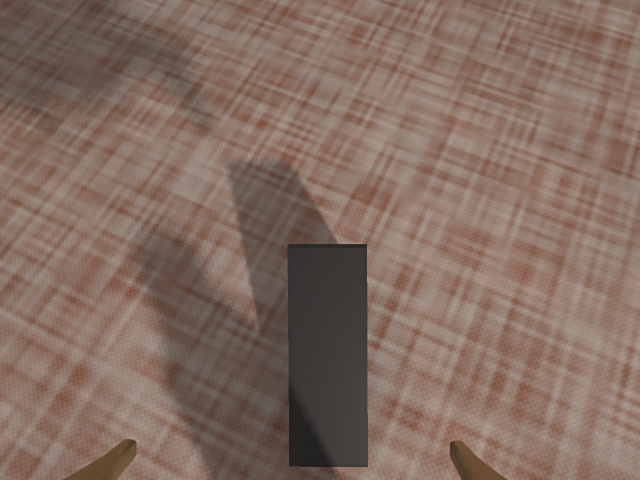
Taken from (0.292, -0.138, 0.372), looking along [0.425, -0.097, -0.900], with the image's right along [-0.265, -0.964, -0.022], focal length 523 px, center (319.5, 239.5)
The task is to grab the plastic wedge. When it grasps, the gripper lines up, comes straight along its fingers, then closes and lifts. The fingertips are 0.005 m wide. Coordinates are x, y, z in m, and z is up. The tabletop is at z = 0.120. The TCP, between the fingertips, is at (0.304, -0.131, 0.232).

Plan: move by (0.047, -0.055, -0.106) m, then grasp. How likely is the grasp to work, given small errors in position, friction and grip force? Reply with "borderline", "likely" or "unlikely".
unlikely

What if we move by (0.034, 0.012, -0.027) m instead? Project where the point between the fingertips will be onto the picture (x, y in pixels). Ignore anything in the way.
(236, 356)

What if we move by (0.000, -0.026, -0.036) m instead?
(379, 433)

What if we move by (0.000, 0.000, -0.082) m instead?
(306, 464)
